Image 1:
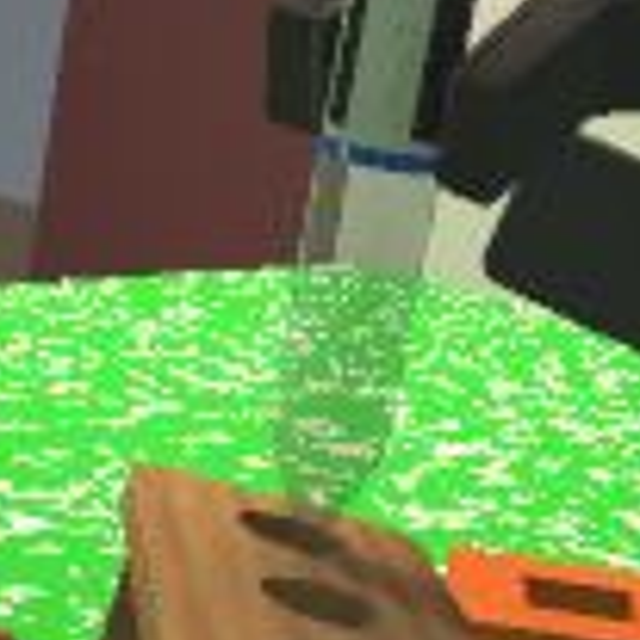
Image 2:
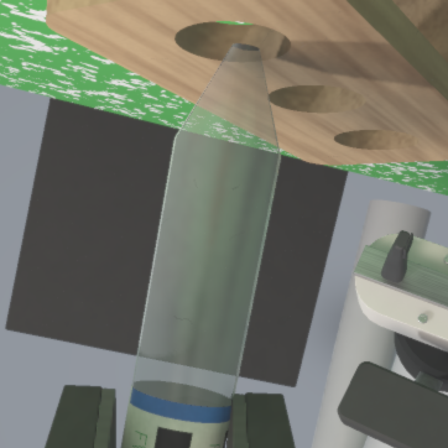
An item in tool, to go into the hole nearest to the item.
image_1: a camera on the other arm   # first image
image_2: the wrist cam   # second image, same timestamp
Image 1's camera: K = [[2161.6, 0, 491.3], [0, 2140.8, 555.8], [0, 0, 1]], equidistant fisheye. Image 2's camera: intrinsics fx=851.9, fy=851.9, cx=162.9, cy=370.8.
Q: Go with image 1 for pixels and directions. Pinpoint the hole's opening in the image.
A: (296, 534)
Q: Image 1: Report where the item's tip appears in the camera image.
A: (310, 537)
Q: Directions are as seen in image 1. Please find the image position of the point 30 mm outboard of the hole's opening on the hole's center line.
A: (362, 335)
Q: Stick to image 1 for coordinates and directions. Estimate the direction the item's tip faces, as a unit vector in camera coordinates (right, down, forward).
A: [-0.19, 0.93, 0.31]
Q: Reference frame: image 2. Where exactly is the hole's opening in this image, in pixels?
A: (232, 43)
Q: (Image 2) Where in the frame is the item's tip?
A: (246, 47)
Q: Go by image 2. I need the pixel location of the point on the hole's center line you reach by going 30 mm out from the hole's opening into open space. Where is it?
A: (215, 241)
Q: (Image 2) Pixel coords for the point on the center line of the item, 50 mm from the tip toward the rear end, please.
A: (187, 367)
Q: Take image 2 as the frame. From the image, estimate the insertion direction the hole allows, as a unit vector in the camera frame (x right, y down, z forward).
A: [0.08, -1.00, -0.04]
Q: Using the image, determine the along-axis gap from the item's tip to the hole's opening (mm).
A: 0 mm
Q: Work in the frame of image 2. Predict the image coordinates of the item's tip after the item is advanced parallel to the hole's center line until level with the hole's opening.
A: (246, 44)
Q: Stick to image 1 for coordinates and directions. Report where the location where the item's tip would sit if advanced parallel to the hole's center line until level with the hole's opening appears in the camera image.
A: (309, 540)
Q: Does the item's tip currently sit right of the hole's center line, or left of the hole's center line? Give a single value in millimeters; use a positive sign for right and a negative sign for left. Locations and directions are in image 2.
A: +2
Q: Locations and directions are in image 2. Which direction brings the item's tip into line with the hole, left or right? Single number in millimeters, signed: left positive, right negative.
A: +2
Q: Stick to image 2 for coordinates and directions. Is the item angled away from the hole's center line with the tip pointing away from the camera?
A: No
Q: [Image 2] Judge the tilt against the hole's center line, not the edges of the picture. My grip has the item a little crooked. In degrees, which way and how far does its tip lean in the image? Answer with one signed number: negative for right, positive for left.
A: -6°
